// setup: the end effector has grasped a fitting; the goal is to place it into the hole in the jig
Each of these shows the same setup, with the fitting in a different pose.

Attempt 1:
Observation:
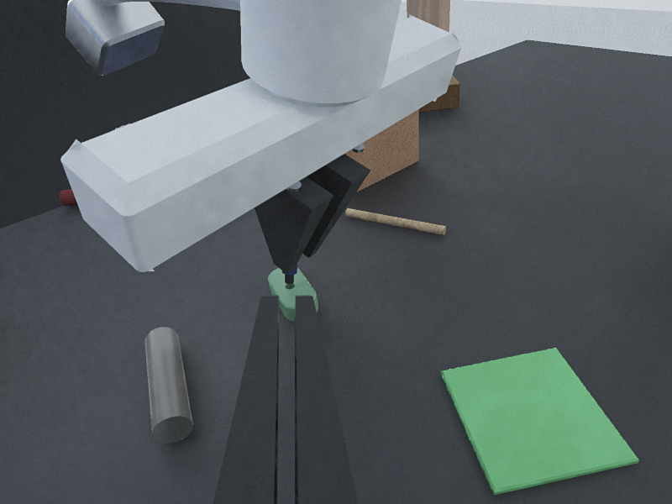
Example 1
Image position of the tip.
[289, 282]

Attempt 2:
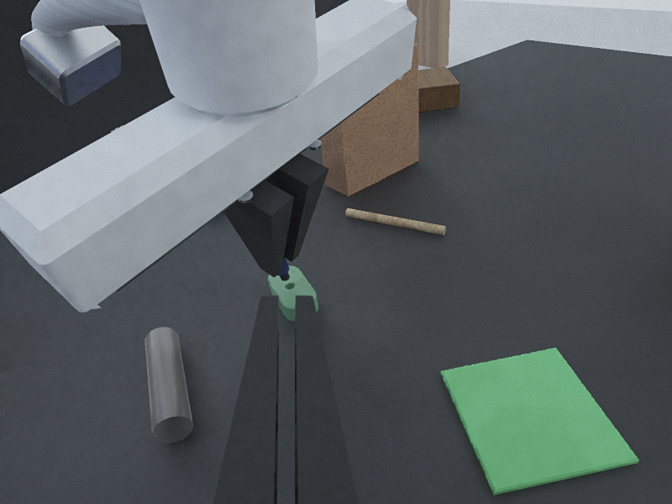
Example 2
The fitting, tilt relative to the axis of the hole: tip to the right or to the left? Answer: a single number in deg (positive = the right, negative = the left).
8
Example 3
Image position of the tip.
[285, 277]

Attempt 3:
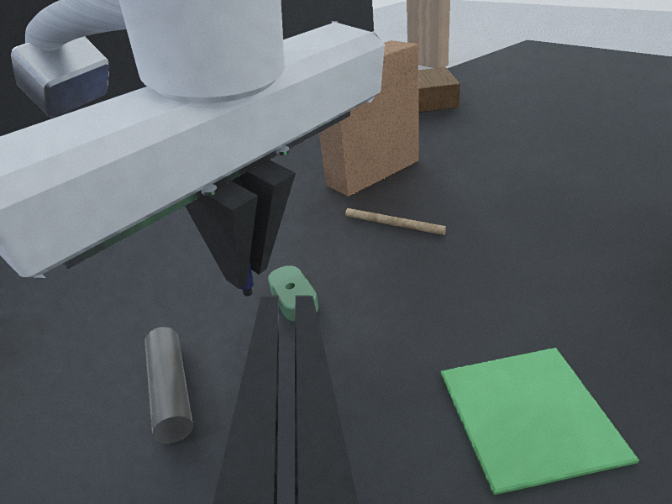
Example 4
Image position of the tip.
[248, 293]

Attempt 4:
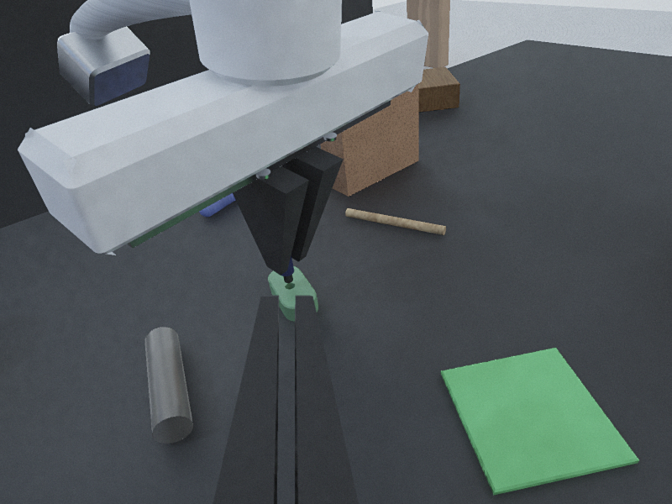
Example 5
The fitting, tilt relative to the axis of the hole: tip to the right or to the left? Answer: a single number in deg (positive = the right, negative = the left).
0
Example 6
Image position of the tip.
[288, 280]

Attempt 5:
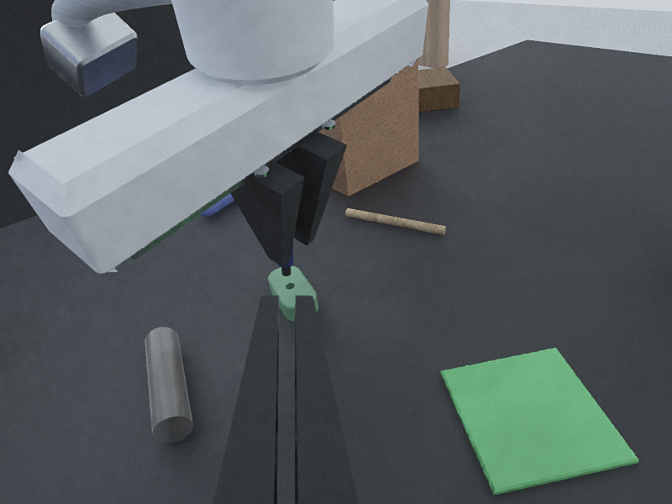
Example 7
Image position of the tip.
[286, 274]
